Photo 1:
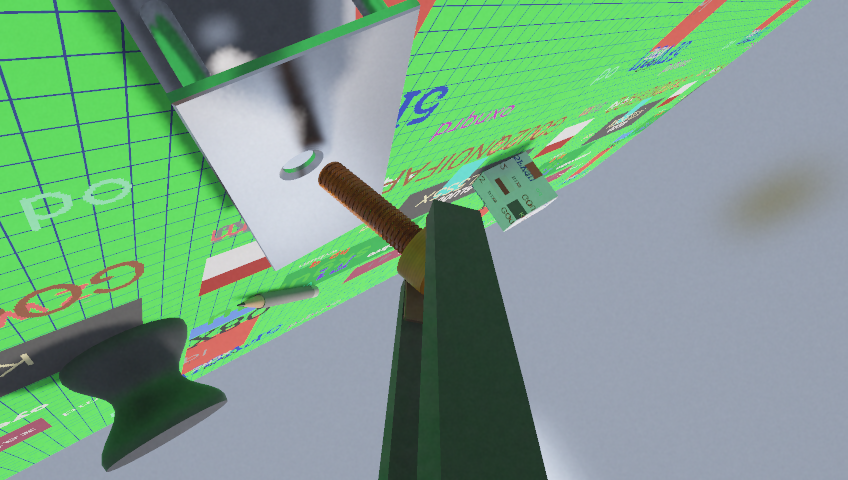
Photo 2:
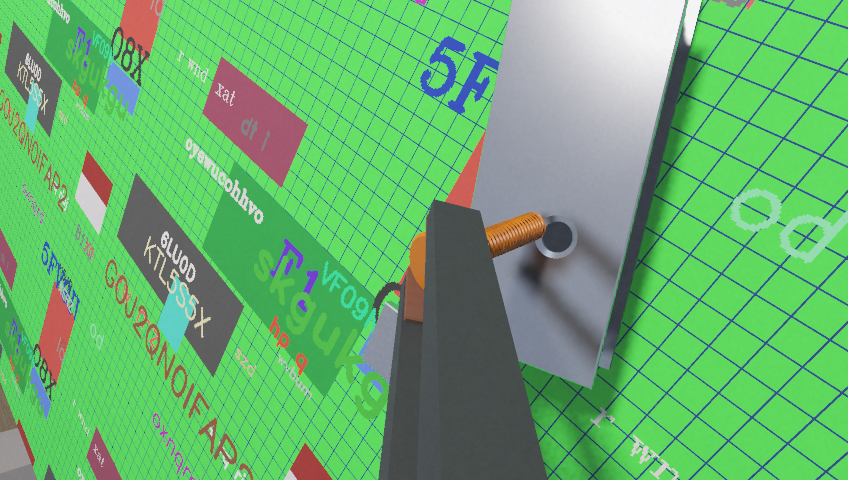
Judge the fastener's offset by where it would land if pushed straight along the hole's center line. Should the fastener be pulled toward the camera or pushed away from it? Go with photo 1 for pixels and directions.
pulled
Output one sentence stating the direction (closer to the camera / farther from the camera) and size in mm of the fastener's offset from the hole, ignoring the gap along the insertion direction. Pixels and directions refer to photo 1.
The fastener is 3.0 mm farther from the camera.
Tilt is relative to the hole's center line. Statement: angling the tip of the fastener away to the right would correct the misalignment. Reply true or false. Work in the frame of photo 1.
true
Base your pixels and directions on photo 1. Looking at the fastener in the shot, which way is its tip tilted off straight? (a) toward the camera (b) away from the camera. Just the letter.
b
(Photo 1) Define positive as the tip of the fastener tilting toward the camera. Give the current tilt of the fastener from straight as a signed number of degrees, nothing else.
-15.1
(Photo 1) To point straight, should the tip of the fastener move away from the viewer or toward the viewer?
toward
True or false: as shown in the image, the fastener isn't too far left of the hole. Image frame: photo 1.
True
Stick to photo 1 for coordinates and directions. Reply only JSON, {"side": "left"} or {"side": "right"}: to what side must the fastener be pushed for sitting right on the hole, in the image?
{"side": "left"}
